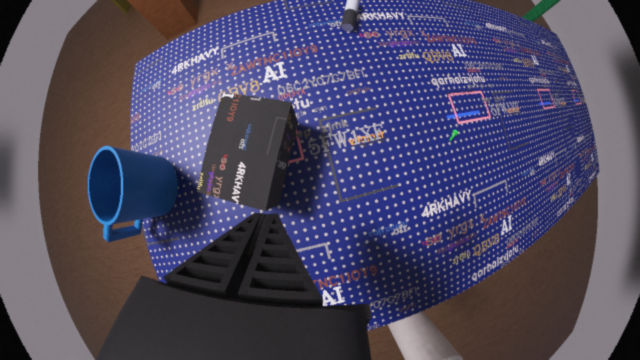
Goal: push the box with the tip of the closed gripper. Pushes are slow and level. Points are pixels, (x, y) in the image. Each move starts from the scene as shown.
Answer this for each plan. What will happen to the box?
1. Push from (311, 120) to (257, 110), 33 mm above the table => It slides, and turns counterclockwise by about 35° (seen from above).
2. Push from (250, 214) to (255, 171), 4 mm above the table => It slides along with almost no turn.
